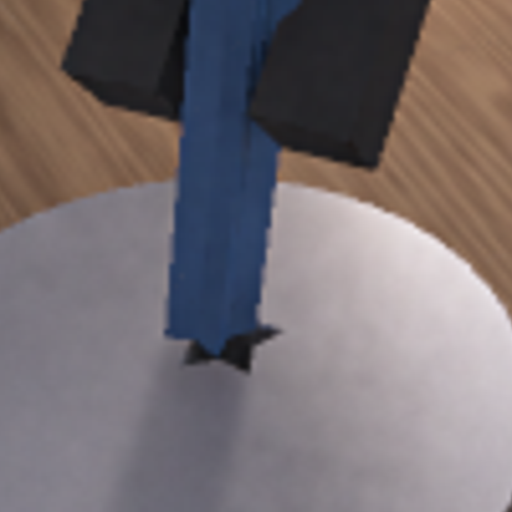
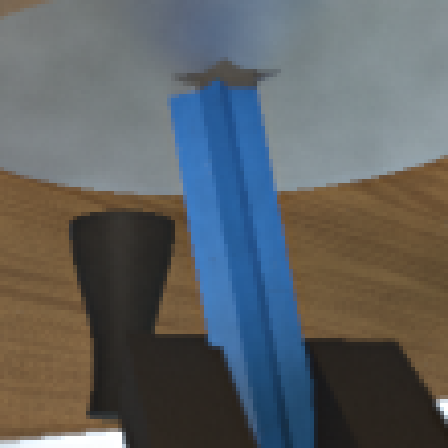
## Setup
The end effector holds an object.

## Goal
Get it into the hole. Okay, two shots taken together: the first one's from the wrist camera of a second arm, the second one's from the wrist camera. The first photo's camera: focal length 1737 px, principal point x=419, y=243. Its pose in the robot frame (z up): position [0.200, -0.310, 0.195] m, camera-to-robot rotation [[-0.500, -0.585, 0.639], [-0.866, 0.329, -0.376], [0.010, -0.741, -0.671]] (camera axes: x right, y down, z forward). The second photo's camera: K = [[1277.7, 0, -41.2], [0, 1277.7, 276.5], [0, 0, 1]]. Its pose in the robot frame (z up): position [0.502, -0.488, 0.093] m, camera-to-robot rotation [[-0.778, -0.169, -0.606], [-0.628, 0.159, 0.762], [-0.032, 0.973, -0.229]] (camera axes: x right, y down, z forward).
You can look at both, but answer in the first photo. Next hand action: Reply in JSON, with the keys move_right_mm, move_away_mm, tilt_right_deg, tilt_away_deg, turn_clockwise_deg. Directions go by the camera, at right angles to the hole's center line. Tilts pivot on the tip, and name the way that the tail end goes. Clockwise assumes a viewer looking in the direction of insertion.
{"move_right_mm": 2.2, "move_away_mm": -0.6, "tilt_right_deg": -8, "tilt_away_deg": 3, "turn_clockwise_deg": -12}
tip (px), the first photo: x=208, y=322
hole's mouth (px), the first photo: x=225, y=336
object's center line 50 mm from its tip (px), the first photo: x=237, y=43
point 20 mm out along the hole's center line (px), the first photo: x=215, y=232
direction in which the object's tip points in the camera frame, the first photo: [-0.15, 0.71, 0.68]
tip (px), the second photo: x=209, y=97
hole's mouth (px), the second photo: x=225, y=80
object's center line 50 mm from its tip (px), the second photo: x=268, y=434
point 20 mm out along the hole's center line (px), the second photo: x=227, y=211
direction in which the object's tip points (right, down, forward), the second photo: [-0.11, -0.96, 0.25]
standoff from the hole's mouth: 2.5 mm
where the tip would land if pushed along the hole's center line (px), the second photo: x=209, y=81
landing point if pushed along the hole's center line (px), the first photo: x=209, y=335
